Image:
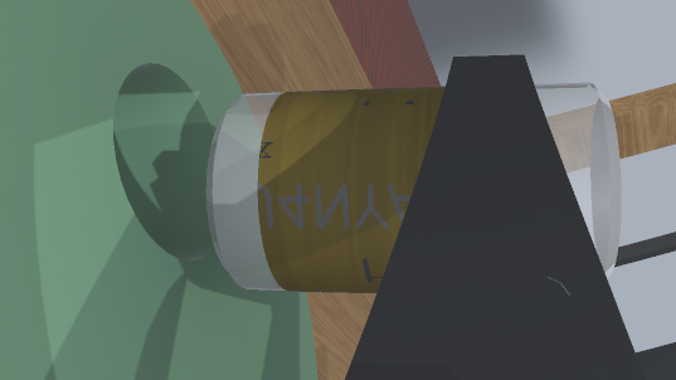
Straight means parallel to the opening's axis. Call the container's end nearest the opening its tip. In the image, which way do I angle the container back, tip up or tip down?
Tip down

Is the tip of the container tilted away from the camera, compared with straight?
No

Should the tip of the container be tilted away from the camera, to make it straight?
Yes

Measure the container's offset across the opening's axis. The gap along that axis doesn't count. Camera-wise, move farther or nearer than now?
Nearer

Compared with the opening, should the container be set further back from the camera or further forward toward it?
Further forward

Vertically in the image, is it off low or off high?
Low
